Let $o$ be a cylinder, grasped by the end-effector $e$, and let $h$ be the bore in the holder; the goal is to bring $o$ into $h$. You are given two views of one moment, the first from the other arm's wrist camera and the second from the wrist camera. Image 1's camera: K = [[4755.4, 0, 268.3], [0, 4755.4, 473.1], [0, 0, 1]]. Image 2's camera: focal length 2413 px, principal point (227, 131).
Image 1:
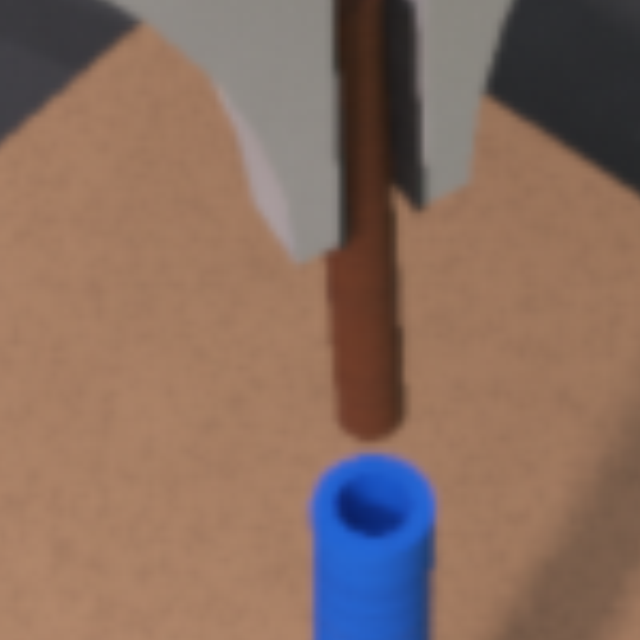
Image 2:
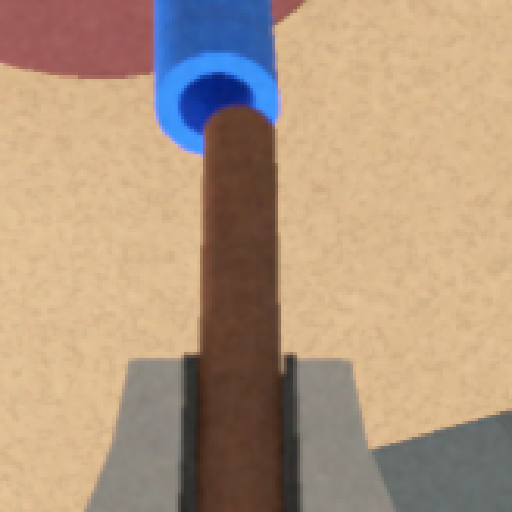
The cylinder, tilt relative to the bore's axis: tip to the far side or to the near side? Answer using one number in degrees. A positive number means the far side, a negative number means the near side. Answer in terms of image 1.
0

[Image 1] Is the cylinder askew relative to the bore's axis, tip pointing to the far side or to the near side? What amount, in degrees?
0 degrees

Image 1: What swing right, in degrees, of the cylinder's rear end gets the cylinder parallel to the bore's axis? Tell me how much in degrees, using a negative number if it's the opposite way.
2

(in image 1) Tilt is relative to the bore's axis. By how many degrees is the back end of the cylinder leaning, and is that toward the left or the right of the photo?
2°, toward the left.

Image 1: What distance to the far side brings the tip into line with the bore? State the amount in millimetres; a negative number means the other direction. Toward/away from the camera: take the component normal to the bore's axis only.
-3

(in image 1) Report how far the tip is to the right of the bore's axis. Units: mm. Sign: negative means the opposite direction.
0
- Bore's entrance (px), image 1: (373, 504)
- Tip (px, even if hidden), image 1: (371, 416)
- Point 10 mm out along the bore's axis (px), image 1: (372, 416)
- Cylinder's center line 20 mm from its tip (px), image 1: (359, 230)
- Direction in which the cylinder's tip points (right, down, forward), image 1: [0.06, 0.56, 0.82]
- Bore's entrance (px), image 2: (217, 105)
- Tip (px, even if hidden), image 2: (239, 131)
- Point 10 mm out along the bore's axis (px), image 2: (221, 198)
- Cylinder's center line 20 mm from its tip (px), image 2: (239, 336)
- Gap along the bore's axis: 6 mm
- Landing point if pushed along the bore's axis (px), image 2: (236, 74)
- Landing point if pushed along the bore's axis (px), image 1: (371, 471)

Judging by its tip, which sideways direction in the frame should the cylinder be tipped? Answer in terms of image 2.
Left

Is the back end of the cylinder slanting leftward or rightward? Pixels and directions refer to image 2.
It slants leftward.
